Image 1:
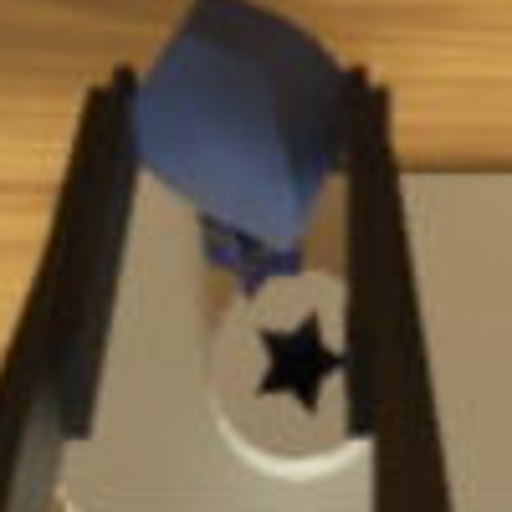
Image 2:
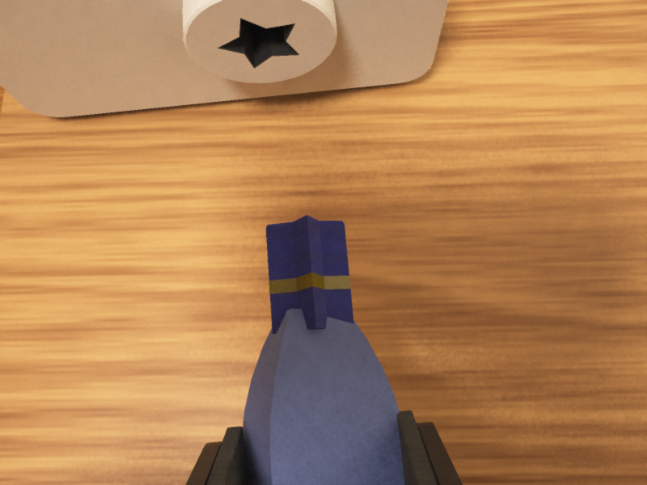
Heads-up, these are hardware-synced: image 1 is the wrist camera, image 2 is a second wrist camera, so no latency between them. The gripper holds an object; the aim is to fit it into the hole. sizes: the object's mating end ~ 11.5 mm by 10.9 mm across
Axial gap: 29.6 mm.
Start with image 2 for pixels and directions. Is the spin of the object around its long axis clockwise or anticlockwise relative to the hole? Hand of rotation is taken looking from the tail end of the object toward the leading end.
Clockwise

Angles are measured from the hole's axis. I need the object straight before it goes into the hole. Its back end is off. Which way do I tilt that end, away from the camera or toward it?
Toward the camera.

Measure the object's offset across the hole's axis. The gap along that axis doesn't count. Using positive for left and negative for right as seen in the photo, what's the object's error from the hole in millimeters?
-4.3 mm

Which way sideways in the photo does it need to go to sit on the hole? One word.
left

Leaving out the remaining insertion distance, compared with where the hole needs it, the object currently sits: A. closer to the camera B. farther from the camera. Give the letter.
B

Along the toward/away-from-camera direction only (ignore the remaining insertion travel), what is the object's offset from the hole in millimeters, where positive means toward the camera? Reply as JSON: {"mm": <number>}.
{"mm": -2.7}
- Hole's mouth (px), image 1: [299, 361]
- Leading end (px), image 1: [256, 253]
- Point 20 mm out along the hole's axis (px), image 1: [294, 309]
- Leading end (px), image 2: [304, 225]
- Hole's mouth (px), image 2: [261, 43]
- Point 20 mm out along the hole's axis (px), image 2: [269, 160]
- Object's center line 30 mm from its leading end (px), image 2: [320, 437]
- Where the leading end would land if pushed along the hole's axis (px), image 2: [289, 52]
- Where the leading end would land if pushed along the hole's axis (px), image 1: [268, 336]

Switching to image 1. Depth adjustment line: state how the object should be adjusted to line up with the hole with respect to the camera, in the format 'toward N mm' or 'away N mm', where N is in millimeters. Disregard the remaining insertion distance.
toward 3.6 mm

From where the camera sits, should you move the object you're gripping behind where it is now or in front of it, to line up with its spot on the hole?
In front

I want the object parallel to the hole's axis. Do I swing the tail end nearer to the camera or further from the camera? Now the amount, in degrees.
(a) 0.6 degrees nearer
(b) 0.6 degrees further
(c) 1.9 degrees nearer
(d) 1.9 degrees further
c

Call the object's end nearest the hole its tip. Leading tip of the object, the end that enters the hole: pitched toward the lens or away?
Toward the lens
